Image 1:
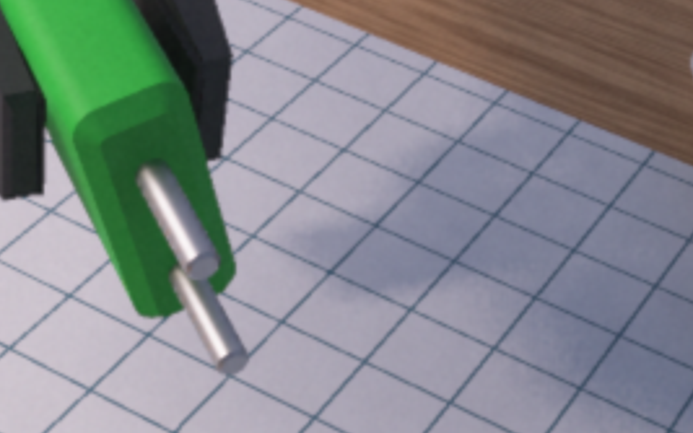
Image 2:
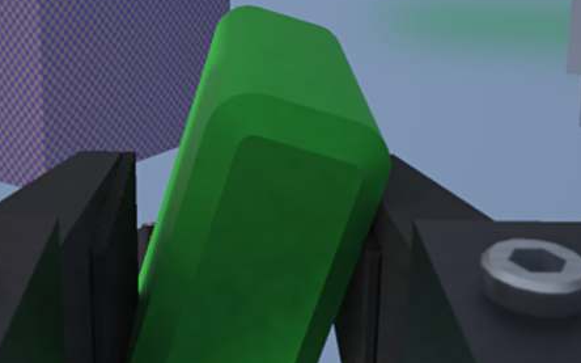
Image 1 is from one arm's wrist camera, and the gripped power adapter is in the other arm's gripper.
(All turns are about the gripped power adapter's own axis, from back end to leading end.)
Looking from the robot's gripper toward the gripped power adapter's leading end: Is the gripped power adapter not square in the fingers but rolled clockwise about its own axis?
yes
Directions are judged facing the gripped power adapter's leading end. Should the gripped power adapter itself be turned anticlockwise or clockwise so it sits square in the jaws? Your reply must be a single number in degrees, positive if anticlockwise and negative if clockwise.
-16.8
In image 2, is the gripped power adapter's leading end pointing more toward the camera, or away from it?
away
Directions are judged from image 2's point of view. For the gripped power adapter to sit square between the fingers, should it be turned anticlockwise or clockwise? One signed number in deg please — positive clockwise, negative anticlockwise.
-16.8
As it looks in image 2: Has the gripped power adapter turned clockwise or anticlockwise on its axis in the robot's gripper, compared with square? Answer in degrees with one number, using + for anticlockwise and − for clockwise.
-16.8
